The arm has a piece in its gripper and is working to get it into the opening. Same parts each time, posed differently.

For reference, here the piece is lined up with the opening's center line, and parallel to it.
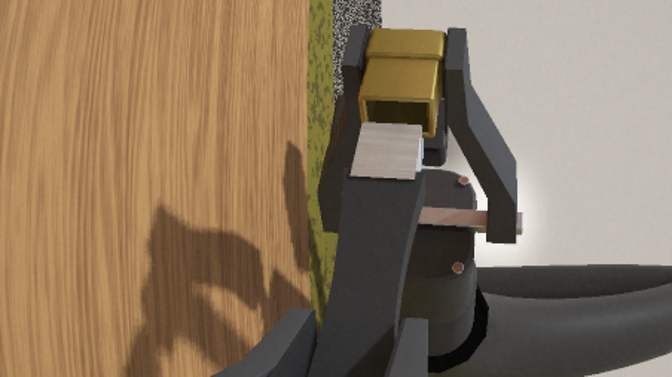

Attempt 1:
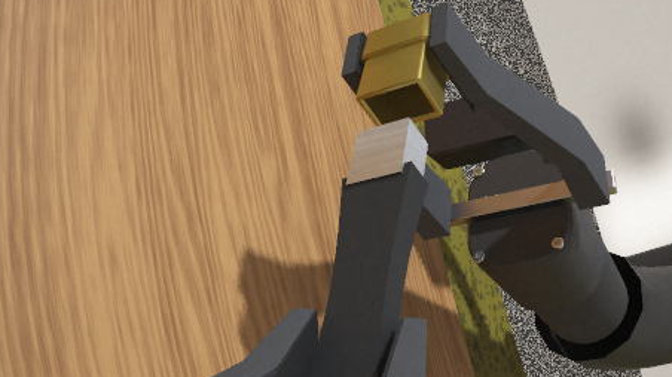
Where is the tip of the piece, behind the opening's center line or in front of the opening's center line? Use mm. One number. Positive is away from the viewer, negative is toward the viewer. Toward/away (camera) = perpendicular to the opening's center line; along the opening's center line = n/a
-0.1
